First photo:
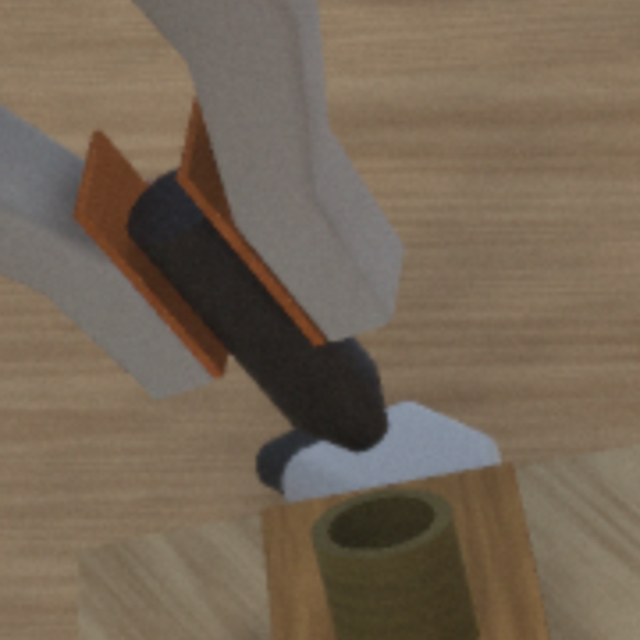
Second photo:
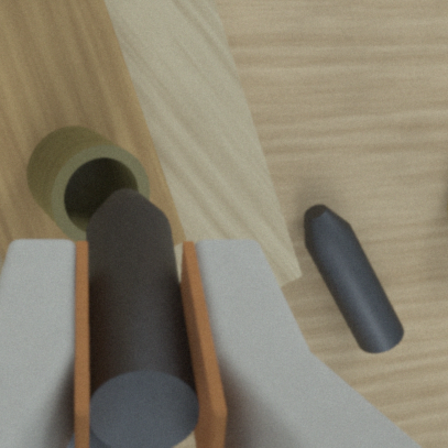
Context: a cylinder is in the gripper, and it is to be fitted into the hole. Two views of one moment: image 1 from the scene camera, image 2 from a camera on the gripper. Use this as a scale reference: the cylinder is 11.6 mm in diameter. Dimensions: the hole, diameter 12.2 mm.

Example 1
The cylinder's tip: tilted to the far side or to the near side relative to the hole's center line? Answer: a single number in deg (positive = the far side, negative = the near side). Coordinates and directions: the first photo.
11

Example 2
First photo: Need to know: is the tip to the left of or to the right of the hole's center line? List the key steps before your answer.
Tip at (367, 433), hole at (381, 522)
Gap along the axis ≈ 10.6 mm
Pushed straight in, it lands at (386, 516)
Its miss has a component of 6.6 px right
Scale that way ≈ 8.97 px/mm
Offset = 6.6 / 8.97 = 0.7 mm
Answer: Right

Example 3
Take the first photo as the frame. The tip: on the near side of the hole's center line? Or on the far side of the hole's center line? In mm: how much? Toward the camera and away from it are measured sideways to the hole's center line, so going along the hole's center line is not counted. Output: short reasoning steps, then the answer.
The first photo: tip at (367, 433), hole at (381, 522)
The second photo: tip at (126, 205), hole at (101, 196)
Let g be the gap along the axis, d the offset away from the first photo's camera, and s the offset to the right in the first photo
s ≈ 0.7 mm
In the first photo it looks 10.0 mm out along the axis: 0.89 g + 0.46 d = 10.0
In the second photo it looks 3.5 mm out along the axis: 0.4 g - 0.82 d + 0.41 s = 3.5
Solving: g = 10.6 mm, d = 1.2 mm
Answer: 1.2 mm to the far side
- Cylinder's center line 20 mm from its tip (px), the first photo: (267, 315)
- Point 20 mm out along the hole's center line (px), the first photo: (344, 365)
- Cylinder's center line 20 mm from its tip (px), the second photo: (134, 298)
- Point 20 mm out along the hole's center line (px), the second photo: (149, 235)
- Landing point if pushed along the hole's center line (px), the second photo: (102, 186)

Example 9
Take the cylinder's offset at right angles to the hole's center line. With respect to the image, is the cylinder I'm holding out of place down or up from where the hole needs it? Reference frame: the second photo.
up

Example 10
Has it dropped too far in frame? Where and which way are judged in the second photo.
No
